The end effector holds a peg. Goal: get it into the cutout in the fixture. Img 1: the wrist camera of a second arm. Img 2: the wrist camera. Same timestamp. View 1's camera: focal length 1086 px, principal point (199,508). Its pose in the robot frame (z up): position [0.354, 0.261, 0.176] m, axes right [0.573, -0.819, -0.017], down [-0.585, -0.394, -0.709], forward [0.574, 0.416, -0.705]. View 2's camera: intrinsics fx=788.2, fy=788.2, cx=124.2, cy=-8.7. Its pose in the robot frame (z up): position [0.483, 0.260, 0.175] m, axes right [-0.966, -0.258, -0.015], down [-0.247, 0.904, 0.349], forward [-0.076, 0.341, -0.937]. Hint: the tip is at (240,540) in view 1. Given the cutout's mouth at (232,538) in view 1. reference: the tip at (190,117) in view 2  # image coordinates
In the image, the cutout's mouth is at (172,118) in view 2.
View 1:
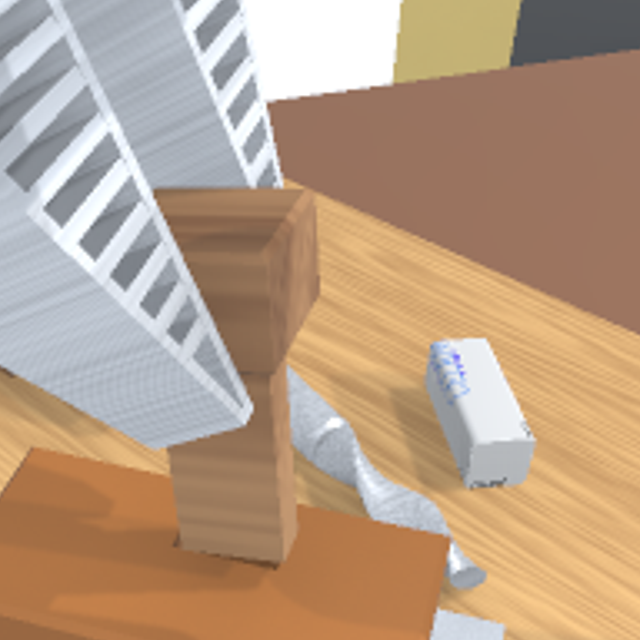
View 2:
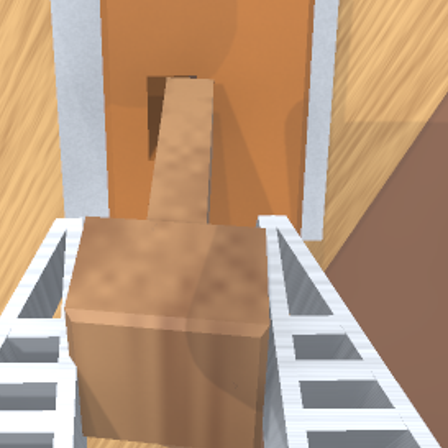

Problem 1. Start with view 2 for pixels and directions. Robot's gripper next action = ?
Swing the peg's back end 7° to the right and 7° nearer to the camera, pivoting on its tip. Shift the peg 3.3 mm to the left and 2.0 mm further from the camera. Then push it straight in.
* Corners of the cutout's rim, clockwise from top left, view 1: (189,509), (291,531), (277,570), (172,546)
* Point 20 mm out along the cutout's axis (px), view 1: (232,448)
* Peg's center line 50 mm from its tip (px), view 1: (207,247)
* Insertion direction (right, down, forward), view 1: [0.02, 0.71, 0.71]
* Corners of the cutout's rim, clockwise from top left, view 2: (146,76), (196,75), (196,159), (148,160)
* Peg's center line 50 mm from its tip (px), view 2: (168,359)
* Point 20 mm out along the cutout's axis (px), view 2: (177,180)
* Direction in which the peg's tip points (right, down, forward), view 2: [0.13, -0.47, 0.87]
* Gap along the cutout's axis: 3.5 mm
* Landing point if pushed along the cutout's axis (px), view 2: (188,107)
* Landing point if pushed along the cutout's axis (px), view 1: (240,555)
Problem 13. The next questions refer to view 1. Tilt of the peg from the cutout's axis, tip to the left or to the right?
Right
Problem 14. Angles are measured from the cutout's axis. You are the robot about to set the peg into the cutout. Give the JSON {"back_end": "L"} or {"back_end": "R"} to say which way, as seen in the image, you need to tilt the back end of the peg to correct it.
{"back_end": "R"}
